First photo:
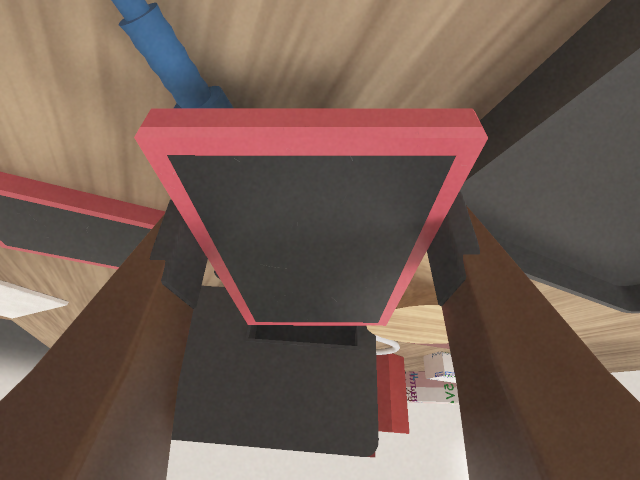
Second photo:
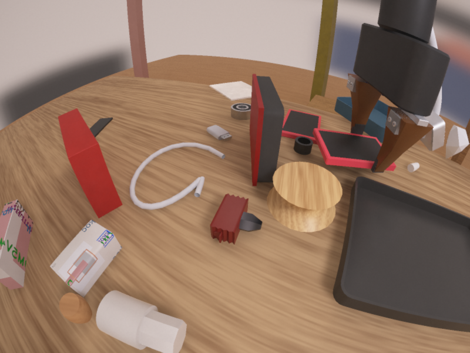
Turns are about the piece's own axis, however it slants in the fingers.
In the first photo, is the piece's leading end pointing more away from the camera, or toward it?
Away
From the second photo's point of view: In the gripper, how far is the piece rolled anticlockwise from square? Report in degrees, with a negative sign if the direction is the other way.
0
